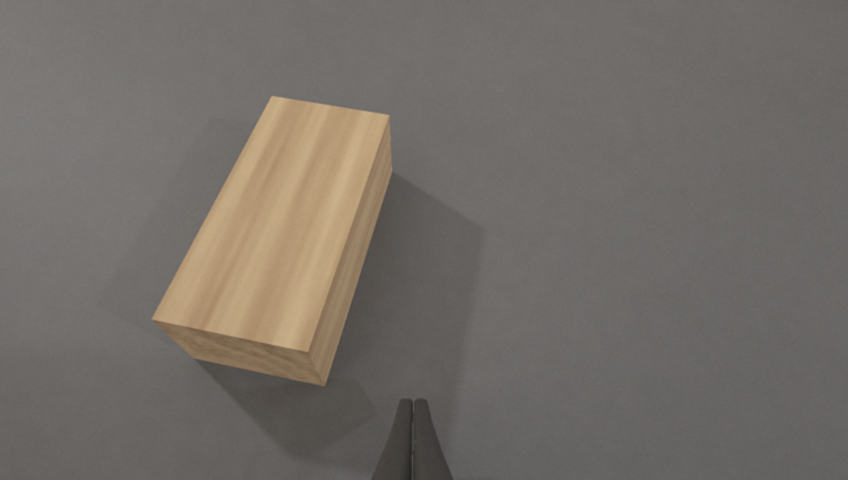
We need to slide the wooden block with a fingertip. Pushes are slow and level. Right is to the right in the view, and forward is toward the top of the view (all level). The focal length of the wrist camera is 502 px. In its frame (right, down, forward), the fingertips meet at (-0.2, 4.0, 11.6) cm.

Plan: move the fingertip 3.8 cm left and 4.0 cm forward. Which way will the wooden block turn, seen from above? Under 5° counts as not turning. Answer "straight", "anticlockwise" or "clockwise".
clockwise

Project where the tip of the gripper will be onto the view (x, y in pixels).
(273, 262)

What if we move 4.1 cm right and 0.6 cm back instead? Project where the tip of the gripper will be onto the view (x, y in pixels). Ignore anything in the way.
(595, 442)

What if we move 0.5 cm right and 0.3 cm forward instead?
(436, 398)

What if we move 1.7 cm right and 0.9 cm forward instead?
(483, 373)
